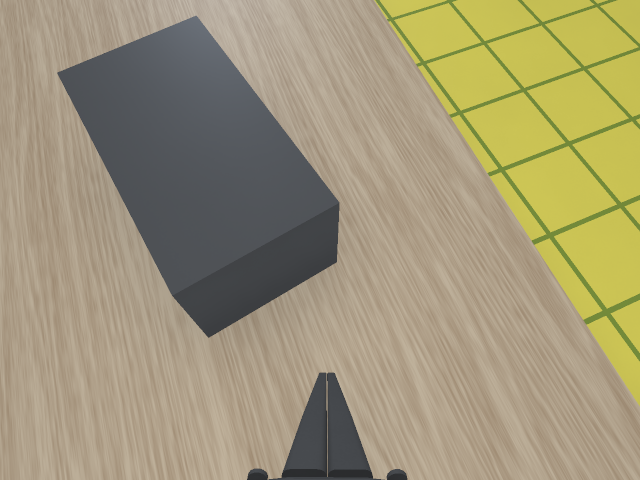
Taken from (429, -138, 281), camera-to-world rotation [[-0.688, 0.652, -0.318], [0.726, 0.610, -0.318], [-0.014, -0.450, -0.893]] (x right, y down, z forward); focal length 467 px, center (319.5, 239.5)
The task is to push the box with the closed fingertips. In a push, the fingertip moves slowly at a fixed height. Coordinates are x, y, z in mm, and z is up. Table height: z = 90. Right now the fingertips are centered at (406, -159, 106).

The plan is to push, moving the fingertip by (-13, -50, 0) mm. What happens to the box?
It slides along with almost no turn.

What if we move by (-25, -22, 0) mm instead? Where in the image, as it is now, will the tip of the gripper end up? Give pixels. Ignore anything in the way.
(328, 292)

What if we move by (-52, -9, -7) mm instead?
(395, 274)

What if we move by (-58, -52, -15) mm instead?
(330, 214)

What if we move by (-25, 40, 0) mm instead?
(457, 404)
